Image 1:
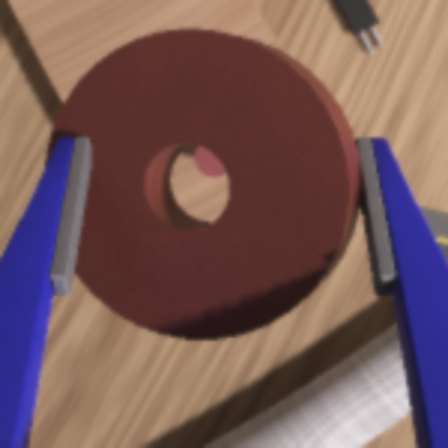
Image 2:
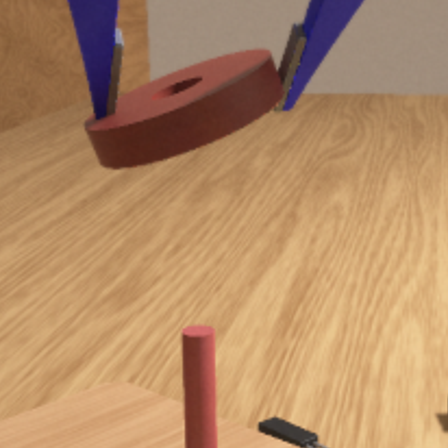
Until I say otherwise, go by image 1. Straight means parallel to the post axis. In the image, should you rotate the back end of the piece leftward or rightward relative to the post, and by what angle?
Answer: Rightward, 20°

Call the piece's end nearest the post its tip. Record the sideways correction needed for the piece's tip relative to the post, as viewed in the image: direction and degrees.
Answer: Left, 20°

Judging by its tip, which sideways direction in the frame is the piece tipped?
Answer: Right
